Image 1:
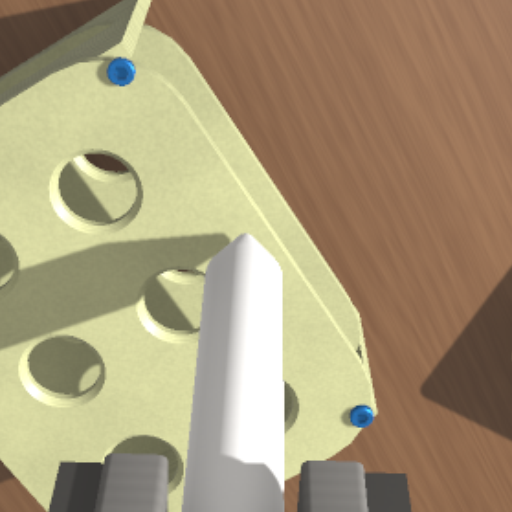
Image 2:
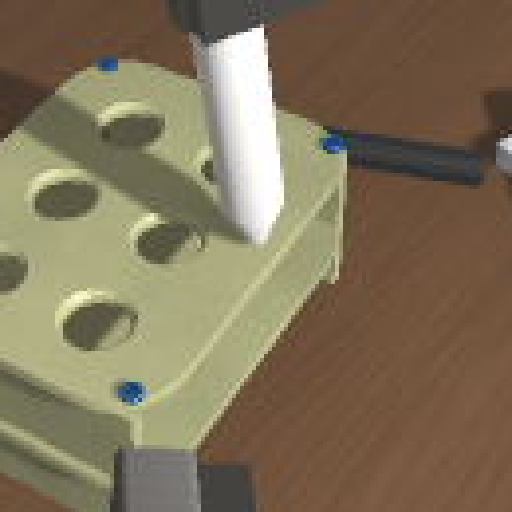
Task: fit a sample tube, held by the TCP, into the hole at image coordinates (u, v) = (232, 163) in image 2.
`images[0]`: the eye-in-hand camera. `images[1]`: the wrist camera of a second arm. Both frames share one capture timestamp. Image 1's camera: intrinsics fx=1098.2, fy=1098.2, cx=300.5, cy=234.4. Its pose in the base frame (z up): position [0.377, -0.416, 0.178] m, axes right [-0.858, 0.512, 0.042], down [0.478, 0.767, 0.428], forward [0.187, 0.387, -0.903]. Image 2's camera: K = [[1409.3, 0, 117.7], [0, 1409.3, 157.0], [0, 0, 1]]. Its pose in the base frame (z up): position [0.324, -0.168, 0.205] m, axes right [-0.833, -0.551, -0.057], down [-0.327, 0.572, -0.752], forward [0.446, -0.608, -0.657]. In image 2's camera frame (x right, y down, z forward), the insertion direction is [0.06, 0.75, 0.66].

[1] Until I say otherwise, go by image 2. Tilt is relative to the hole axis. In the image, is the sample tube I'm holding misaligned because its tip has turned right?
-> Yes

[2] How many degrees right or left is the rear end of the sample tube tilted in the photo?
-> 6° left.

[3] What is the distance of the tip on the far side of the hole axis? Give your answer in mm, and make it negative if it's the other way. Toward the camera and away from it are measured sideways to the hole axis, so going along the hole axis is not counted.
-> -26

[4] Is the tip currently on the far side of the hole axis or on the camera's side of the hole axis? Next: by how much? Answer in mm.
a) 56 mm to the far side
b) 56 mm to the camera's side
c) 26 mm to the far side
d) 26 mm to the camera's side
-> d

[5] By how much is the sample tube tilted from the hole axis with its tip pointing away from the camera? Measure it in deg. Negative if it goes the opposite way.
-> 2

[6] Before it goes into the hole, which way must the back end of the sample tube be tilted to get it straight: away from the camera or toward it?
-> The back end must be tilted 2° away from the camera.
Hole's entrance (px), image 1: (96,192)
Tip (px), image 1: (245,241)
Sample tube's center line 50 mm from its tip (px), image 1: (236,436)
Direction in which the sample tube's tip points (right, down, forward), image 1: [-0.02, -0.53, 0.85]
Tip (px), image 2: (257,239)
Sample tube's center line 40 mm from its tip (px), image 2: (235,89)
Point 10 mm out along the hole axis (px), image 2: (231,128)
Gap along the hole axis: 3 mm
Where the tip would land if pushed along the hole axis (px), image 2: (257,249)
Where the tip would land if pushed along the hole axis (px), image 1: (245,234)
